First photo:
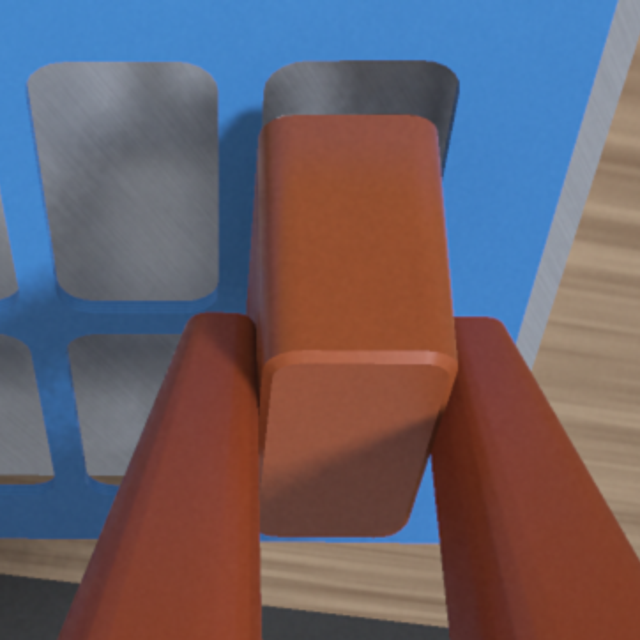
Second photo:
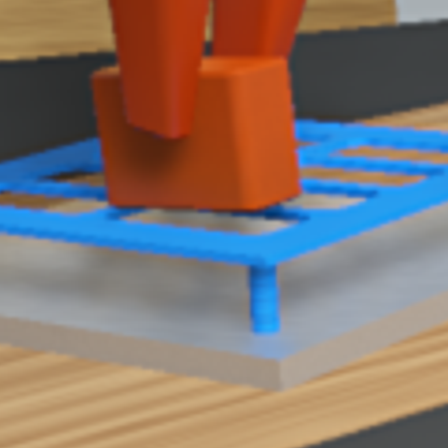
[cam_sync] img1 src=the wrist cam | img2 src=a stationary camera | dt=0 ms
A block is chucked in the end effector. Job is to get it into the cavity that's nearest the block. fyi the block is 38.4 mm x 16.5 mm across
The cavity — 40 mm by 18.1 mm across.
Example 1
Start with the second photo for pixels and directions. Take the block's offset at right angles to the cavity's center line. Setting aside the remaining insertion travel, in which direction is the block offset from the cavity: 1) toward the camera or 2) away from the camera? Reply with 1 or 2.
2
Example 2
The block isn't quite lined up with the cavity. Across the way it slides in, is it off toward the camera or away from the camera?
away
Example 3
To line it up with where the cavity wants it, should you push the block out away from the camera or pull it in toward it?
Pull in
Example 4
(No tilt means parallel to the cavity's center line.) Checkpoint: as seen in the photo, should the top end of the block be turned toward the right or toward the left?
right
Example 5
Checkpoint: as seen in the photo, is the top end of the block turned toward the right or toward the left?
left
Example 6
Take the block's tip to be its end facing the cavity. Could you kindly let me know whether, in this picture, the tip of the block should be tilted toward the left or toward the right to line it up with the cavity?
The tip should be tilted toward the left.
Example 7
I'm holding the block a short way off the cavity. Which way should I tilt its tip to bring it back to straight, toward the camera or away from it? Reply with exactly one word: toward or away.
away
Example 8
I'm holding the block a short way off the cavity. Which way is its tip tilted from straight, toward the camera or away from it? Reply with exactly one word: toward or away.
toward
